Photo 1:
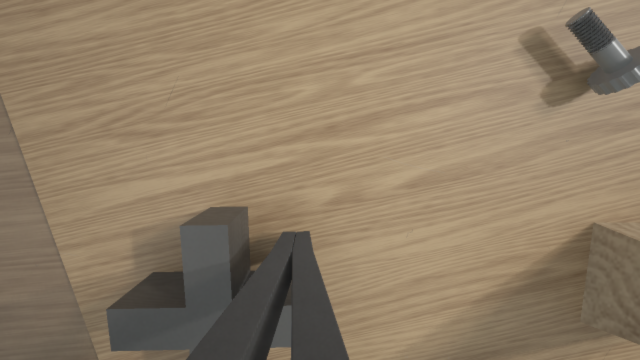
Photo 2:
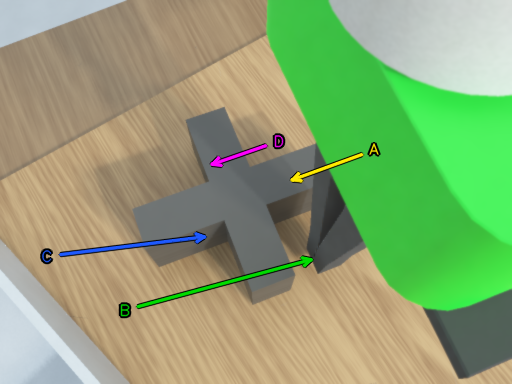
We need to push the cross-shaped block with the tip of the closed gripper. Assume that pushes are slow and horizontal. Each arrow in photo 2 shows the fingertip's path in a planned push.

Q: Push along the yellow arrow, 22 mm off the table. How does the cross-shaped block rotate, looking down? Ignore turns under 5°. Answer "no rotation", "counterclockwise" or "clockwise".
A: no rotation
